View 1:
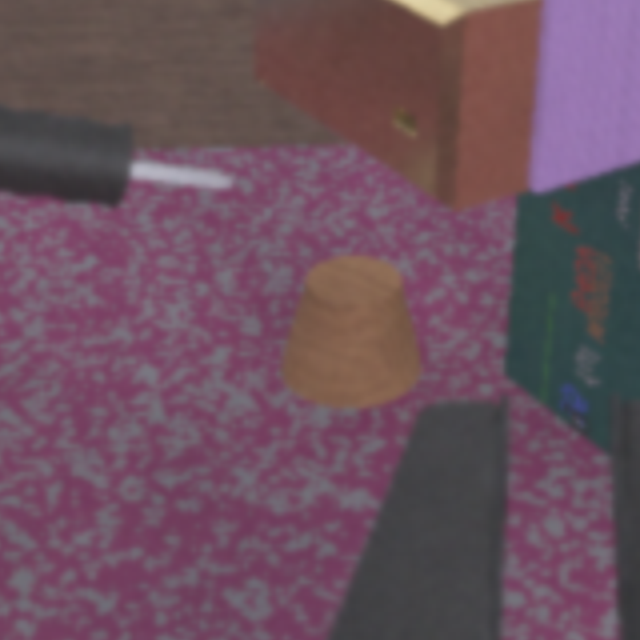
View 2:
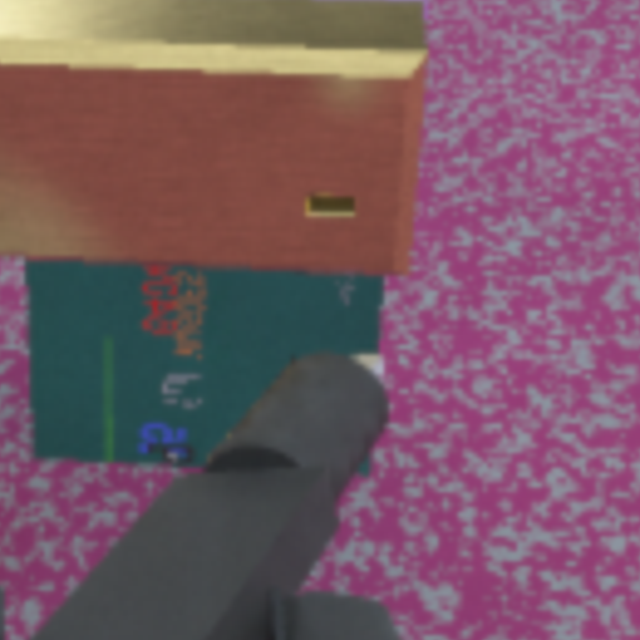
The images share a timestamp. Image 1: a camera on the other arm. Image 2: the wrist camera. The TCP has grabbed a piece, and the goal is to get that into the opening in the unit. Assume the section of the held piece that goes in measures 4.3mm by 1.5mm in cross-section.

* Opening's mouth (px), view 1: [404, 120]
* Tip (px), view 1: [229, 181]
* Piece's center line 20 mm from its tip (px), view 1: [50, 156]
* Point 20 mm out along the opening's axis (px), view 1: [265, 156]
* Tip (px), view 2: [364, 360]
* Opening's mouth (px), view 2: [331, 205]
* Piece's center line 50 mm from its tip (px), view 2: [187, 591]
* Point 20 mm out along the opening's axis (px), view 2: [332, 315]
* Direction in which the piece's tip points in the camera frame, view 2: [0.35, -0.20, 0.91]
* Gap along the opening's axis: 26.5 mm
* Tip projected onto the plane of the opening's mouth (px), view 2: [359, 209]
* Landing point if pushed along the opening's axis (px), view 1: [417, 131]

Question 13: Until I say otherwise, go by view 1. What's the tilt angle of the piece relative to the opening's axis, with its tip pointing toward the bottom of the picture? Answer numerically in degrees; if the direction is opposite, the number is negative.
+21.9

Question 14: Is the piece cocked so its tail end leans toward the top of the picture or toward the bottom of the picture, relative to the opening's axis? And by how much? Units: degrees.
Up, 21.9 degrees

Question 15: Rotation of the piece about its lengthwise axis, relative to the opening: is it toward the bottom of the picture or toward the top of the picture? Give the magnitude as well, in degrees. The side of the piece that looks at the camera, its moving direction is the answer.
Can't tell exactly from this view: somewhere between 25.0 degrees up and 5.0 degrees down. A closer look or another angle would help.

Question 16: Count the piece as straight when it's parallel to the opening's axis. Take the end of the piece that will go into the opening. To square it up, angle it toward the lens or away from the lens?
Away from the lens

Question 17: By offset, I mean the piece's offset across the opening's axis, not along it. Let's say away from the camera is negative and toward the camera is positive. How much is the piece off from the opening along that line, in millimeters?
+2.4 mm

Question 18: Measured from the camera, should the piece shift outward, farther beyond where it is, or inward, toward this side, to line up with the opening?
Outward

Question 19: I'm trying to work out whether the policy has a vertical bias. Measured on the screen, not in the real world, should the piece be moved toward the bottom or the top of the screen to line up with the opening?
Top

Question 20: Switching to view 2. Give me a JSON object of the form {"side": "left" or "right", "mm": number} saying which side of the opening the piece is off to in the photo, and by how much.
{"side": "right", "mm": 2.9}

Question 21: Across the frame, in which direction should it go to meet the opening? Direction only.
left
